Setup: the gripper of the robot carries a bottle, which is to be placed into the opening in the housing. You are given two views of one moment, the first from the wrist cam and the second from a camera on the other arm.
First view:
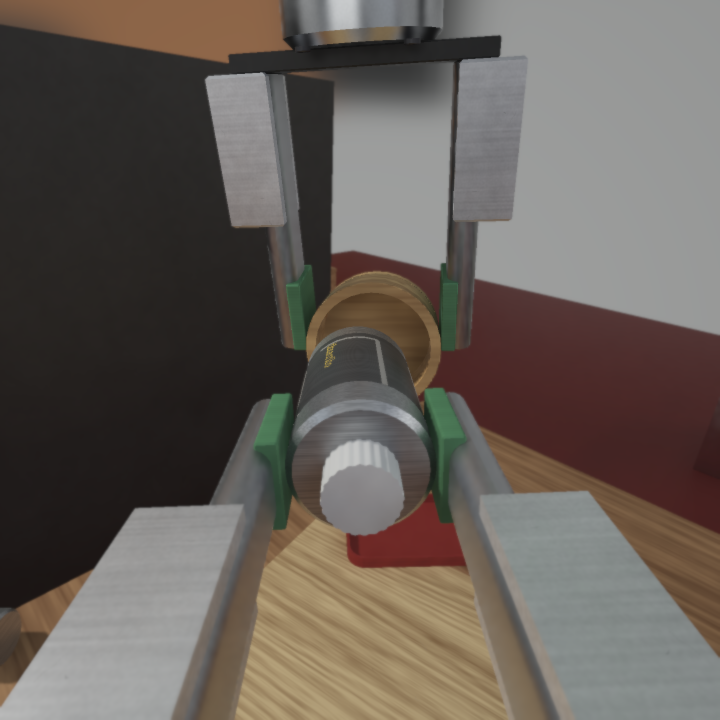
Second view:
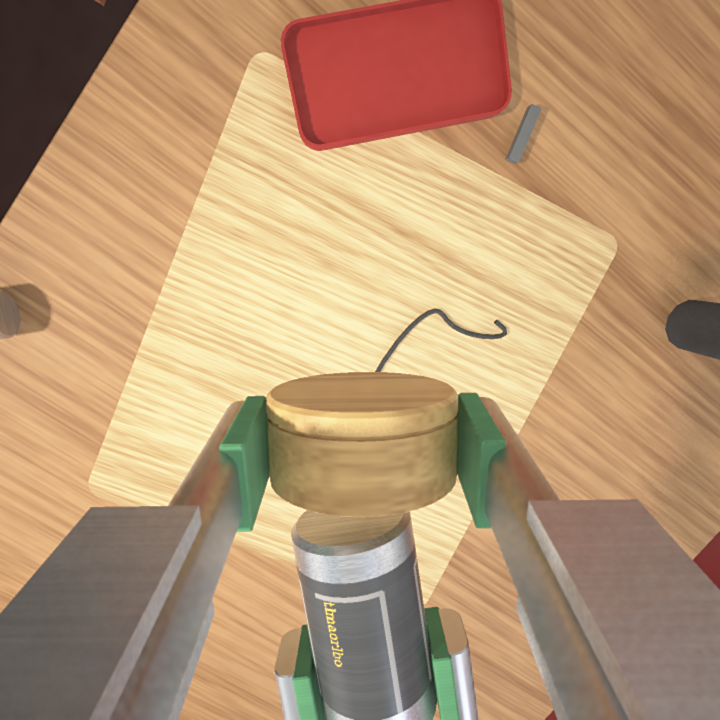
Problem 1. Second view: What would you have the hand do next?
Swing the bottle's rear end 8 deg to the left, pivoting on its leading end. Move the bottle 4.6 mm to the right and 4.5 mm toward the viewer. Then push it straight in.
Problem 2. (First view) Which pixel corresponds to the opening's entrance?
(372, 349)
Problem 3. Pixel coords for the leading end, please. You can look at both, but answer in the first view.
(357, 373)
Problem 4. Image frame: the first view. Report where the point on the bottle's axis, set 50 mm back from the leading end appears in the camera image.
(359, 431)
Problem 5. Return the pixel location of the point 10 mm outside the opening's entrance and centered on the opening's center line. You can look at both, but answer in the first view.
(370, 357)
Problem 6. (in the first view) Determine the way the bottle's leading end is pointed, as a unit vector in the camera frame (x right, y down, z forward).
[-0.02, -0.33, 0.94]
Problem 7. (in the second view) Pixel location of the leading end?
(349, 516)
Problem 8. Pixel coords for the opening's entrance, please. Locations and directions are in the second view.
(363, 473)
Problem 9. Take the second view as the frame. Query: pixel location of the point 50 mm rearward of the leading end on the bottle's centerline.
(371, 648)
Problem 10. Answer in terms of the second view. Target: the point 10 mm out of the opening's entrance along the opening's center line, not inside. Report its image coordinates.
(363, 503)
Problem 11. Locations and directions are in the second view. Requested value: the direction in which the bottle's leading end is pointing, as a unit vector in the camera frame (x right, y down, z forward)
[-0.15, -0.98, -0.15]
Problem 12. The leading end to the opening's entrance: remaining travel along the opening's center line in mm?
16.6 mm
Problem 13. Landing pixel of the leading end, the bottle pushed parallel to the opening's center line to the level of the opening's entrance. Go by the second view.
(348, 468)
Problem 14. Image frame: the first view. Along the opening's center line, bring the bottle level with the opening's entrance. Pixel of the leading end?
(362, 359)
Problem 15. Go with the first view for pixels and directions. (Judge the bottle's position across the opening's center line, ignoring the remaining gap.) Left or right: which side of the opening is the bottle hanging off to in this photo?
left
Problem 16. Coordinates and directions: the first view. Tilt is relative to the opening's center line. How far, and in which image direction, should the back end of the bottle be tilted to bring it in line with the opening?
7° to the left
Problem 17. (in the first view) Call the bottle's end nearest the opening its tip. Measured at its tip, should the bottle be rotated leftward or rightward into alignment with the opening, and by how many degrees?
Rightward, 7°
